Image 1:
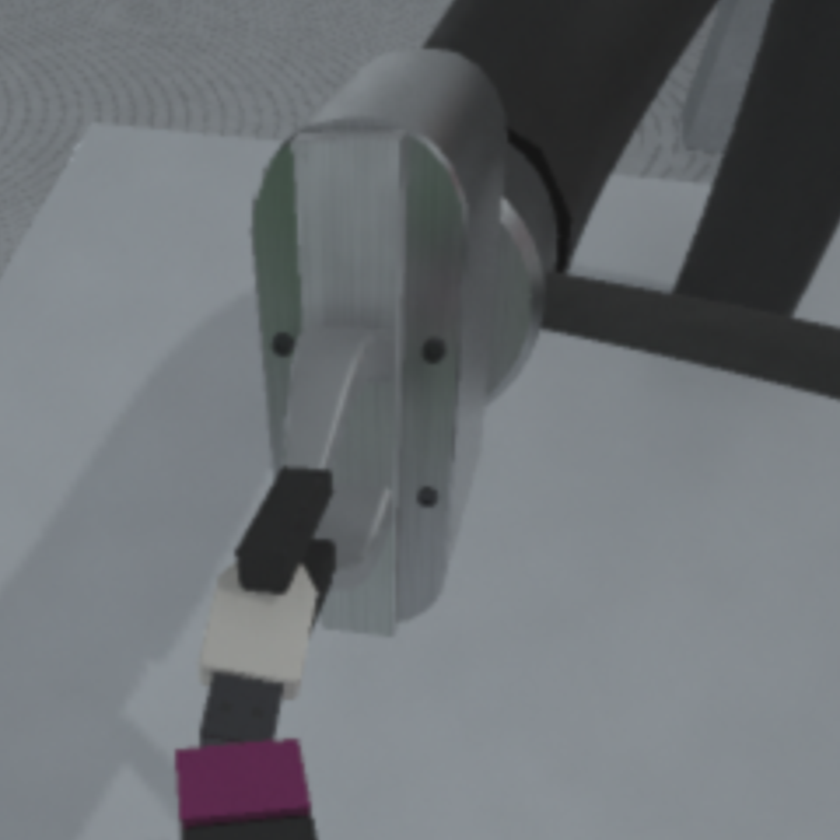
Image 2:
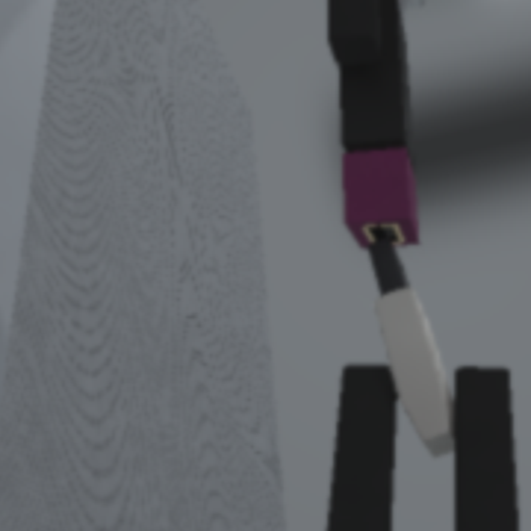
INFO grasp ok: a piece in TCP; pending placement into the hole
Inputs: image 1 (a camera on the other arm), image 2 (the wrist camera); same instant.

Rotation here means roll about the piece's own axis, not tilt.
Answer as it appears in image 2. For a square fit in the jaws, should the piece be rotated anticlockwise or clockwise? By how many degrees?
Clockwise, 11 deg
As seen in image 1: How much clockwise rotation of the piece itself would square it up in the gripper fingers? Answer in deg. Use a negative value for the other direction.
-11
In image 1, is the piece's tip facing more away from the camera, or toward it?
Toward
